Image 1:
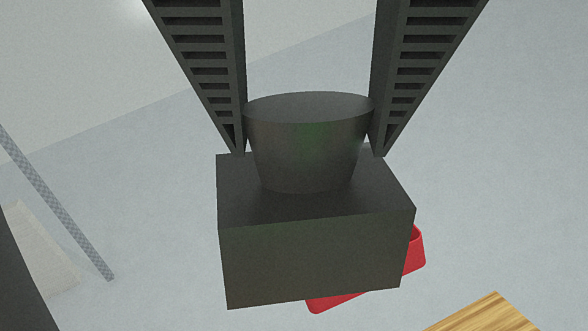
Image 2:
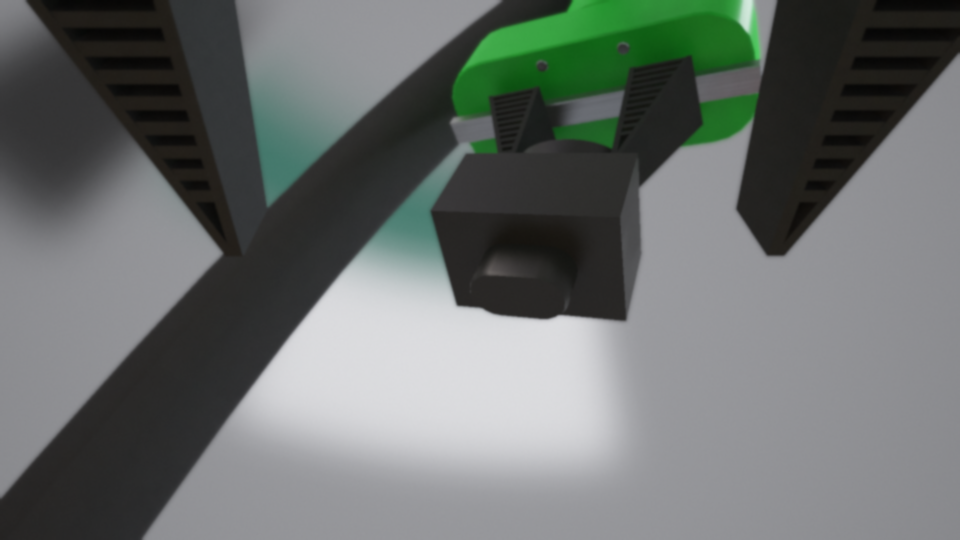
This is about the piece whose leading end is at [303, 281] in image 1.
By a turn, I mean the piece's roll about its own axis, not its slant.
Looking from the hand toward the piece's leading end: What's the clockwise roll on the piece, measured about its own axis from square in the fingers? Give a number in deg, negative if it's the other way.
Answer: -9

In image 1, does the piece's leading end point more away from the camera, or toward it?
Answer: away

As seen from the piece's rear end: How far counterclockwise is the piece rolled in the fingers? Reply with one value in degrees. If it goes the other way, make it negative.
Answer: 9

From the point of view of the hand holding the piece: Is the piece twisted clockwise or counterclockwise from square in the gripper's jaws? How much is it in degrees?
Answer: 9 deg counterclockwise
